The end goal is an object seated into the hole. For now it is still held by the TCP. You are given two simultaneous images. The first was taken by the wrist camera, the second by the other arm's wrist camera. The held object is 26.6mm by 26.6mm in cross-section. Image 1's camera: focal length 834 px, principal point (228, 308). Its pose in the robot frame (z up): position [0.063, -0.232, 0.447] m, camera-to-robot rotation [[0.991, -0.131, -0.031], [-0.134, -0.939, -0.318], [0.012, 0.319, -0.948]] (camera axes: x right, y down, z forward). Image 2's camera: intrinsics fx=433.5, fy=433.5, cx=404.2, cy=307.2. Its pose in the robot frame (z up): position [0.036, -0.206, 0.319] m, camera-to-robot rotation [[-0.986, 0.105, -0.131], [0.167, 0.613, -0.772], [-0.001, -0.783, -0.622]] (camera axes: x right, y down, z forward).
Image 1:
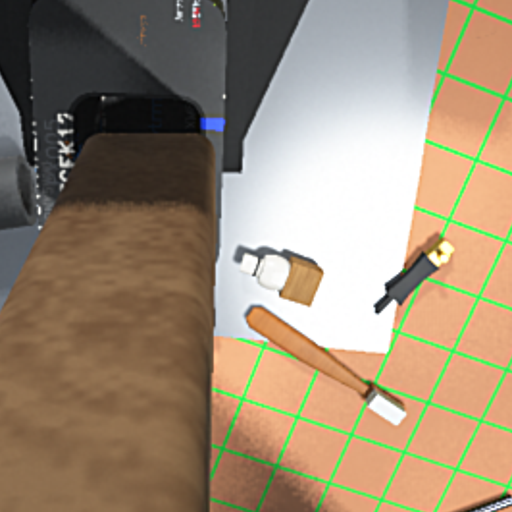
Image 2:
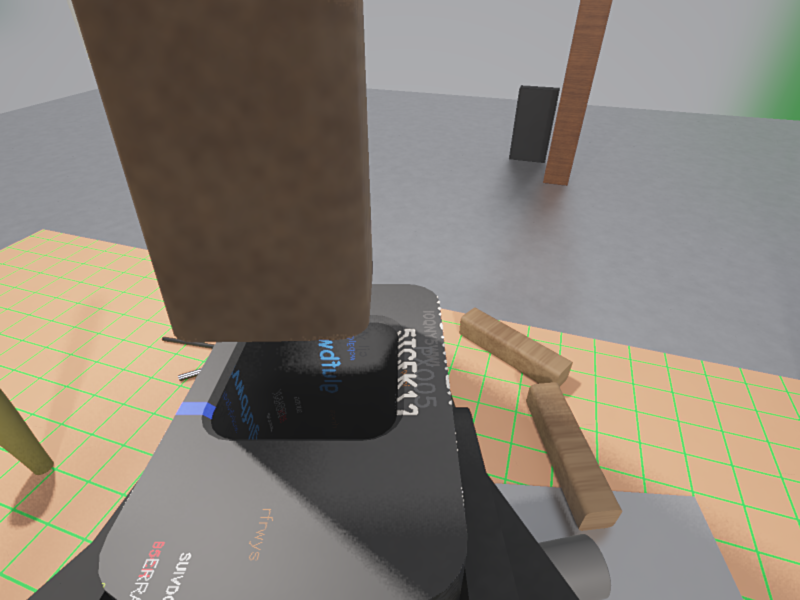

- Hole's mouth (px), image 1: (137, 163)
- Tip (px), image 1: (150, 197)
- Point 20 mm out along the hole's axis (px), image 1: (127, 186)
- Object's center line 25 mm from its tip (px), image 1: (139, 246)
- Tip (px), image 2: (286, 294)
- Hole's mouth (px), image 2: (314, 367)
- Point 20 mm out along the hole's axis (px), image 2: (297, 258)
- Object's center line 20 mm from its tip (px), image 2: (266, 161)
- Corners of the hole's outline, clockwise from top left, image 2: (254, 318), (399, 318), (396, 434), (198, 434)
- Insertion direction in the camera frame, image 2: [0.00, 0.82, 0.57]
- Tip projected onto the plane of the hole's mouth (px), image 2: (296, 350)
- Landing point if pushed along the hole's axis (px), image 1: (154, 183)

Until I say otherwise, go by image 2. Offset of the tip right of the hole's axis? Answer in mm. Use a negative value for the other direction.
-2.4

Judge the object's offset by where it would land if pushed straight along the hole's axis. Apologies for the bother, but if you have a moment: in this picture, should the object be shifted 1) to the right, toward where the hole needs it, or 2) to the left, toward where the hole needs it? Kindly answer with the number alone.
1

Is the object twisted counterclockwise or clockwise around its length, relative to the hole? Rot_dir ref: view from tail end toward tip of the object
Counterclockwise

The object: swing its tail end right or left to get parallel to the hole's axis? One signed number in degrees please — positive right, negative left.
-2

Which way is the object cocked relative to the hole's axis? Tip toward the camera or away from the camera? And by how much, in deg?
5 deg toward

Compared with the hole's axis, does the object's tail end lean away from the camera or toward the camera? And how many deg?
5 deg away

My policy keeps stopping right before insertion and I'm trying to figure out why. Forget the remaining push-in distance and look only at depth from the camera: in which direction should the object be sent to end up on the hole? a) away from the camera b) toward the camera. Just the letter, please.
b

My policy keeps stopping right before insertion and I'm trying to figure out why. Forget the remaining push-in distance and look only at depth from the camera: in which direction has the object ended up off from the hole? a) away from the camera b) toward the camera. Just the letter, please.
a
